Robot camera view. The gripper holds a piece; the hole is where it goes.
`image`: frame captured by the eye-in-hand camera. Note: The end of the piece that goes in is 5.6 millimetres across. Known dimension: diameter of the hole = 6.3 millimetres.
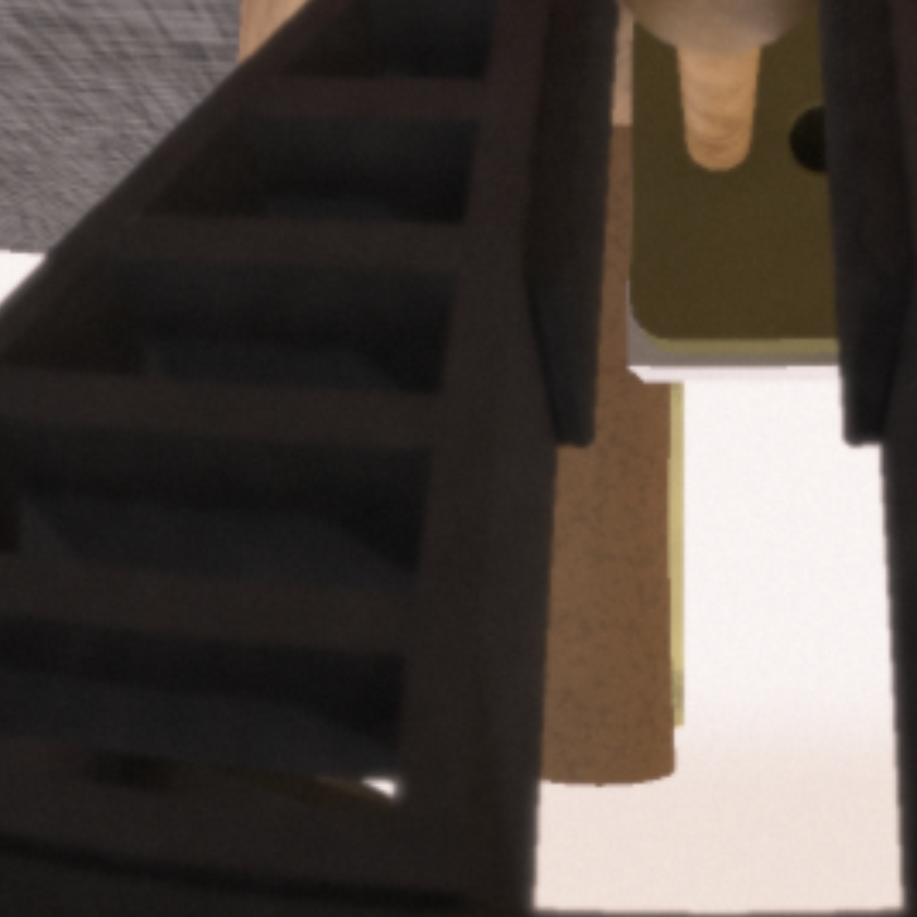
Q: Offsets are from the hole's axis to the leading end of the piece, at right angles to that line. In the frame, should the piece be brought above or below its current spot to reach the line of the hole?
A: Above

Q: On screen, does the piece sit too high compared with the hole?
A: No

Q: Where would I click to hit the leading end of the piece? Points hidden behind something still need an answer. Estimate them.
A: (718, 140)

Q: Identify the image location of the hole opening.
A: (823, 138)

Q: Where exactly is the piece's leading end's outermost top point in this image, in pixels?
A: (718, 114)

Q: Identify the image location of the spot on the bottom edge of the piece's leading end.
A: (718, 165)

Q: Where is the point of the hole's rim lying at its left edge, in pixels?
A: (789, 138)

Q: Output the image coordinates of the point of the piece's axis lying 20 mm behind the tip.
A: (718, 85)

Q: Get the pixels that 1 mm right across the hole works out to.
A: 10.9

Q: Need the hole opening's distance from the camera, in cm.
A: 13.5 cm

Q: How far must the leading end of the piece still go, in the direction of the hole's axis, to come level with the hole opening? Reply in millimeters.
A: Unclear from nearly end-on: about 0 to 12 mm. A look from the side would settle it.

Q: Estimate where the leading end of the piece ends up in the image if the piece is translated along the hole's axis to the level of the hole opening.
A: (718, 151)

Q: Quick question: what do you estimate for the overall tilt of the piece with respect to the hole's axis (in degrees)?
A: 0
